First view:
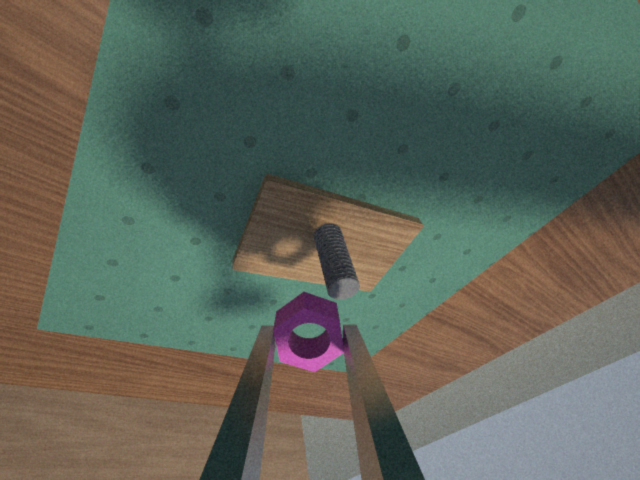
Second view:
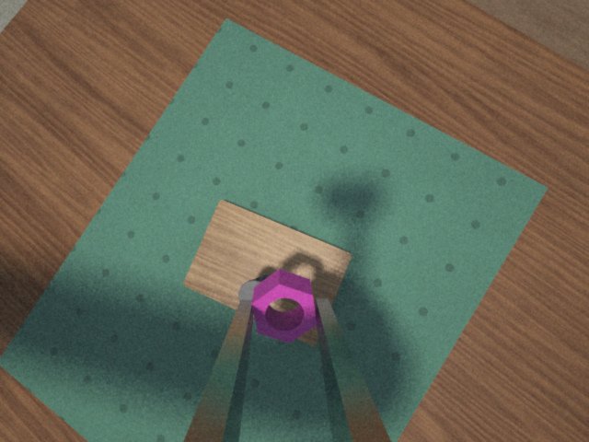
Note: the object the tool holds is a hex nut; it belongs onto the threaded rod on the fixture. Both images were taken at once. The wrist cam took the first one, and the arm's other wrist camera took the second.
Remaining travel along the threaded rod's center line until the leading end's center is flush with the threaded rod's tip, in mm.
16 mm
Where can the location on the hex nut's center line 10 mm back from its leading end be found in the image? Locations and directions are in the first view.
(309, 332)
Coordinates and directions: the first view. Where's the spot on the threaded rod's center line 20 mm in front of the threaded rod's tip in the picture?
(352, 319)
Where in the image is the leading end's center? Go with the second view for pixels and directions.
(284, 296)
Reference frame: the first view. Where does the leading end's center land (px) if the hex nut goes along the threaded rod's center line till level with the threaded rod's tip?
(304, 297)
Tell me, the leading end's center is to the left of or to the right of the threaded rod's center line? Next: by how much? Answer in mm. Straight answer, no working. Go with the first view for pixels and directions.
23 mm left
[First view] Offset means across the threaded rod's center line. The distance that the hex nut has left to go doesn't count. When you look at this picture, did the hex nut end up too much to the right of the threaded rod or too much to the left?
left
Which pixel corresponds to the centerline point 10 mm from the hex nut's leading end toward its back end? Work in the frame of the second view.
(284, 306)
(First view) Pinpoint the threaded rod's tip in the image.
(344, 290)
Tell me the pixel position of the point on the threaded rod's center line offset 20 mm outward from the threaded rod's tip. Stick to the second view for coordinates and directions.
(244, 300)
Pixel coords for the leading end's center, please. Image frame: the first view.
(309, 321)
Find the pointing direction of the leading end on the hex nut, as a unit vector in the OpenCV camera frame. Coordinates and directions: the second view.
[-0.04, -0.31, 0.95]
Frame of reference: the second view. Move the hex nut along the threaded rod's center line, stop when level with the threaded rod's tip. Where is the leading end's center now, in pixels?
(287, 292)
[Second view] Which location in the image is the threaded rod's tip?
(252, 295)
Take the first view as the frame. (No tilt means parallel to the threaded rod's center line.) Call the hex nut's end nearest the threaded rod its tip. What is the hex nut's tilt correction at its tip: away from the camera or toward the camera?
The tip needs 25.9° toward the camera.
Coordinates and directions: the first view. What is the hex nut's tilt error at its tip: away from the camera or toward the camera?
The tip is off by 25.9° away from the camera.
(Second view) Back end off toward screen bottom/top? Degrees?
Toward screen bottom, 24.7°
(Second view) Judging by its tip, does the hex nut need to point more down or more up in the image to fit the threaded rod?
down
